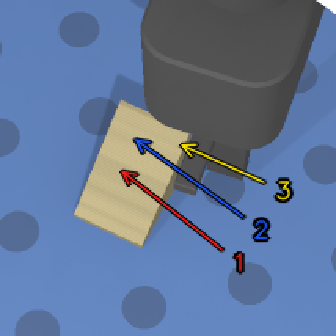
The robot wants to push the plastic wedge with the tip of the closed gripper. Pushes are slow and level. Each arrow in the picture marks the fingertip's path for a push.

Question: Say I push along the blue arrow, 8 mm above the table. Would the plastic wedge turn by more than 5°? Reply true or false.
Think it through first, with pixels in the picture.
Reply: The push goes from (243, 216) to (136, 140).
In the picture, it goes mostly left.
The center of mass is at (138, 166).
The push's line passes above the center of mass.
Pushing left, above the center of mass, turns it counterclockwise.
Answer: true
